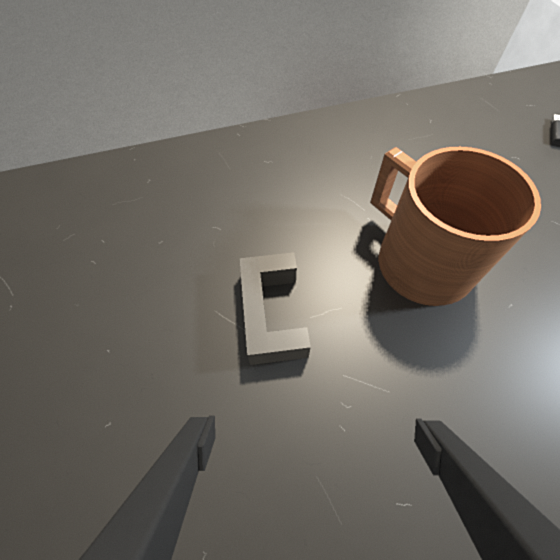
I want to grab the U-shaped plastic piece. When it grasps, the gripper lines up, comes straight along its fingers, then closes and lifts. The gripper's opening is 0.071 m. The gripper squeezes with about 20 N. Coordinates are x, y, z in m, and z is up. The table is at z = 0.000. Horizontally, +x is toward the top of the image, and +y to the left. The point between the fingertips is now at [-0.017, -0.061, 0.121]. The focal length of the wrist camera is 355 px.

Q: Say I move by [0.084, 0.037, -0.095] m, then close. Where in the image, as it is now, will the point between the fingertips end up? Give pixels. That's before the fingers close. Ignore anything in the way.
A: [247, 320]

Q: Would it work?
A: No.
